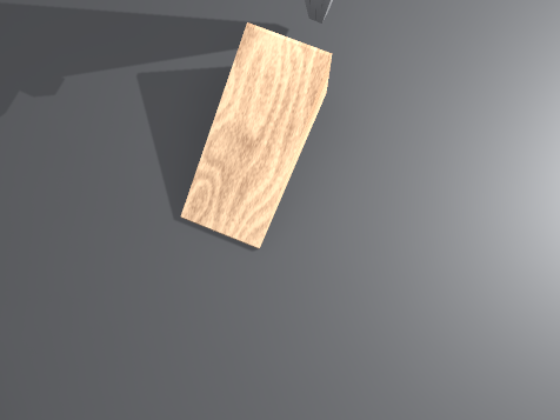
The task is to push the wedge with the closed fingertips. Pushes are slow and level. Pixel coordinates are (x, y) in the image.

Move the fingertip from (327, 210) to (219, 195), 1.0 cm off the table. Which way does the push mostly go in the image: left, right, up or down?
left

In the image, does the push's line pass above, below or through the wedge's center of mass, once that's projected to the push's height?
Below it

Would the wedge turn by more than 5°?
Yes.
